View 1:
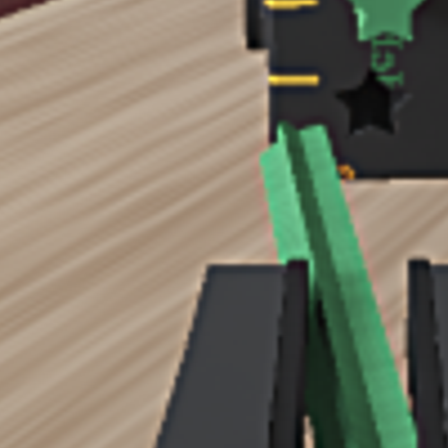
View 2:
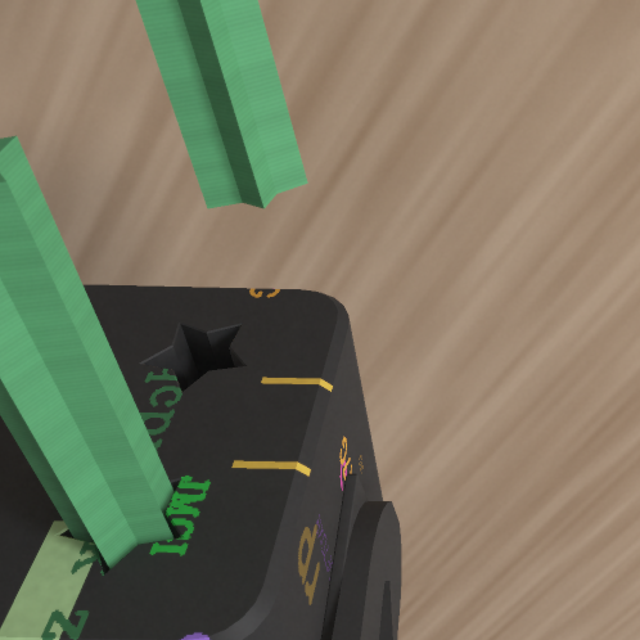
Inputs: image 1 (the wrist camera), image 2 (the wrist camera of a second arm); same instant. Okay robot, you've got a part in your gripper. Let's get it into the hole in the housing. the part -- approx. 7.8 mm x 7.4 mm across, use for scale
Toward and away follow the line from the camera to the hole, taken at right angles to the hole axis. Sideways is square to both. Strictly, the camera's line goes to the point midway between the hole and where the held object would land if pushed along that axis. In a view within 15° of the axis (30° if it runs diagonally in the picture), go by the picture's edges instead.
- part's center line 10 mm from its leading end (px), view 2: (217, 65)
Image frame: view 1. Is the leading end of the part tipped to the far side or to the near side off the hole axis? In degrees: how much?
10 degrees to the near side
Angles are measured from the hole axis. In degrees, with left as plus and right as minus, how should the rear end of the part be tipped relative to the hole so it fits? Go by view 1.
+7°
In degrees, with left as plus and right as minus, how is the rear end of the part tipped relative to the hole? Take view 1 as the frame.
-7°
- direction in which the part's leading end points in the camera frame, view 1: [-0.16, -0.38, 0.91]
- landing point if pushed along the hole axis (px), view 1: (297, 104)
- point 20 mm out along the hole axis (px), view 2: (133, 169)
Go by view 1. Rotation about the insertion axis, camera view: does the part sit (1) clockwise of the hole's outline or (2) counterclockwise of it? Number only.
2
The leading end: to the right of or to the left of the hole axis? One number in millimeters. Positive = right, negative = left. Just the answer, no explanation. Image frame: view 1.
-9
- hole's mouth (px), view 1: (372, 104)
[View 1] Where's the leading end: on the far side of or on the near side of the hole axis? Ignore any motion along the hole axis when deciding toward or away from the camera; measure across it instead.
near side
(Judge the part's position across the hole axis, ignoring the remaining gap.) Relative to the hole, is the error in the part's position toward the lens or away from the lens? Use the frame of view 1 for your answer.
Toward the lens
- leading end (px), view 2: (256, 190)
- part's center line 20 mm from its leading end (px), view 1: (319, 243)
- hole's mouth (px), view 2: (198, 352)
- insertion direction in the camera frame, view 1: [-0.03, -0.22, 0.97]
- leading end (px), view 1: (296, 149)
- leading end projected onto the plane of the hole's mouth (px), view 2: (297, 356)
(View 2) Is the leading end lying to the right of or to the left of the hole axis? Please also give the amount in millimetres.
8 mm right
